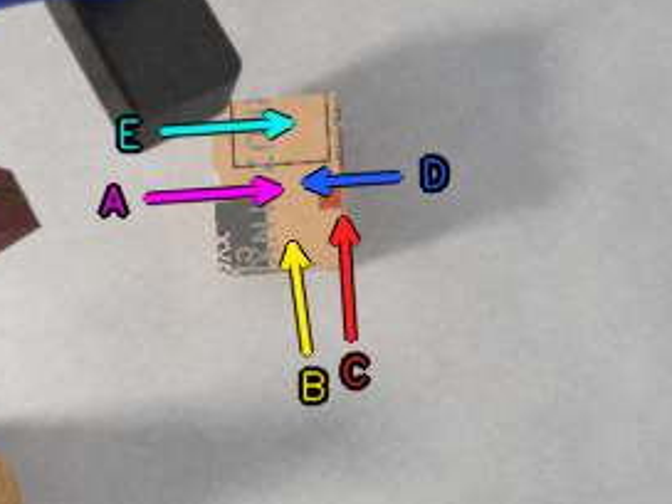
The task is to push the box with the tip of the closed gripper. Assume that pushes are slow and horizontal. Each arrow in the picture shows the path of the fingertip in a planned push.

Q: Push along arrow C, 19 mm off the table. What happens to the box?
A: It slides, and turns counterclockwise by about 25° (seen from above).
